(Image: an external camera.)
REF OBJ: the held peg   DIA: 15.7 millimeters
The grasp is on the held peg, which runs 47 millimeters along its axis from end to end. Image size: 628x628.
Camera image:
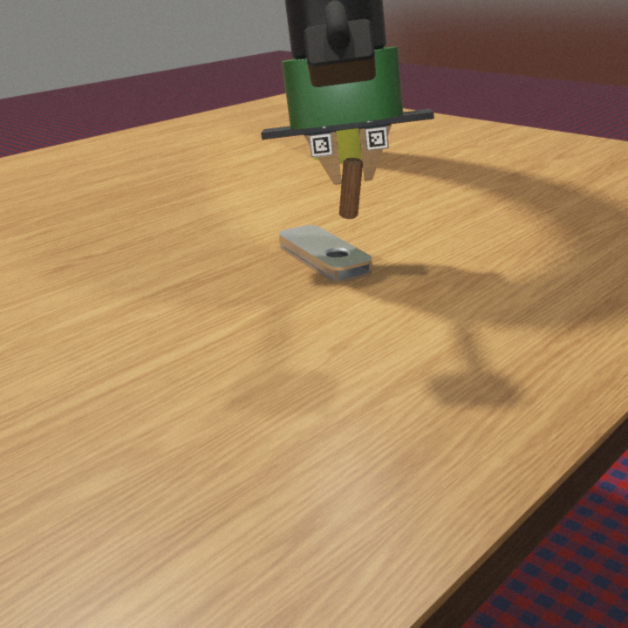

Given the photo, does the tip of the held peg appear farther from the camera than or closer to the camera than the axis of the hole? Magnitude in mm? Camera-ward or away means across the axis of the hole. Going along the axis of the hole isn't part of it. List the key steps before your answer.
Tip at (348, 216), hole at (337, 252)
Gap along the axis ≈ 25.4 mm
Pushed straight in, it lands at (348, 246)
Its miss has a component of 6.1 px farther from the camera
Scale that way ≈ 0.44 px/mm
Offset = 6.1 / 0.44 = 13.9 mm
So: Farther, 13.9 mm
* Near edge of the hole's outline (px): (337, 256)
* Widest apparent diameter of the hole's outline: 22 px
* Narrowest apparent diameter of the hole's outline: 8 px
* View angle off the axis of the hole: 69 degrees
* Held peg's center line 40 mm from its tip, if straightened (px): (347, 168)
